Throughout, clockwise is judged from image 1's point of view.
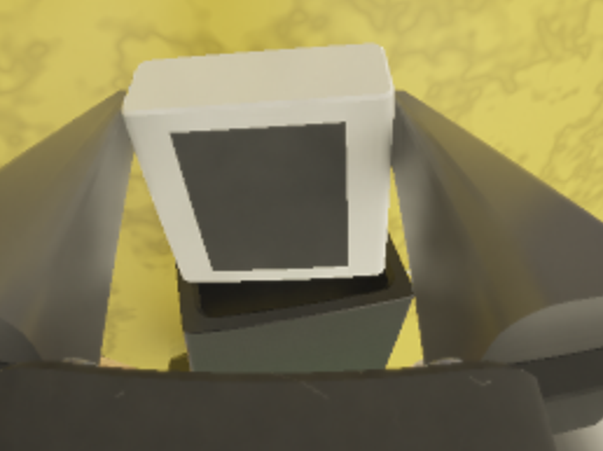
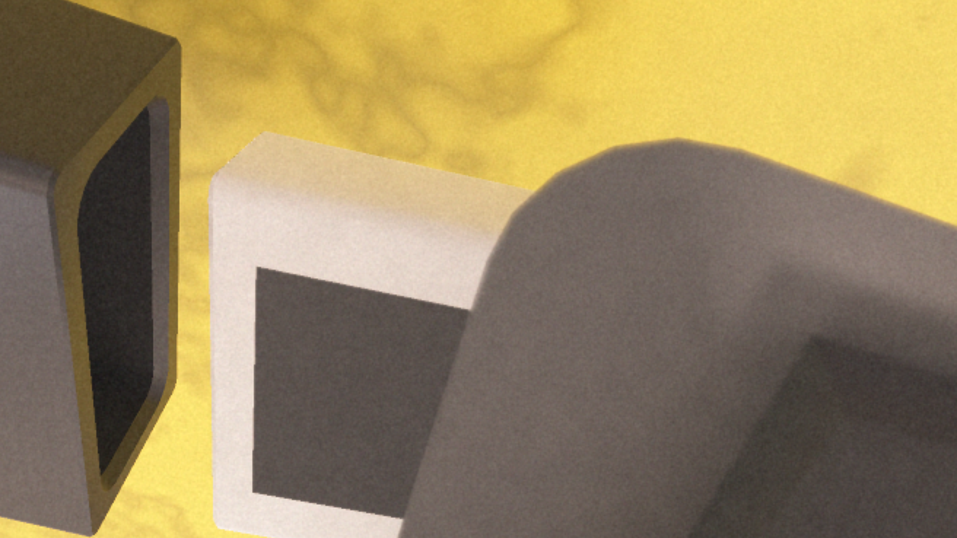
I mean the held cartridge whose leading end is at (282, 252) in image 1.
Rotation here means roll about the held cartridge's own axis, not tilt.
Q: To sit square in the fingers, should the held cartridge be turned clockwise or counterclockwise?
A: counterclockwise
